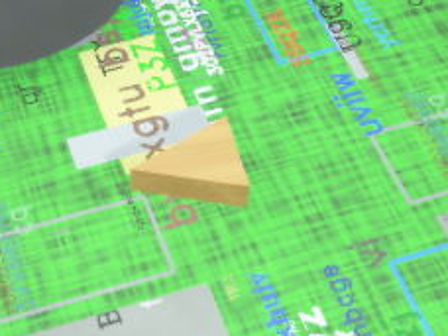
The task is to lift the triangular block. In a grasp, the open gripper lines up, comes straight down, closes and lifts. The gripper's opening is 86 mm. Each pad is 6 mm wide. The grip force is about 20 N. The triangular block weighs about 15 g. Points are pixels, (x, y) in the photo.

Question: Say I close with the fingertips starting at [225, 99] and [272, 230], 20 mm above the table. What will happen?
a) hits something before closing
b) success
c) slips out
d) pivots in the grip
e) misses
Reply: e
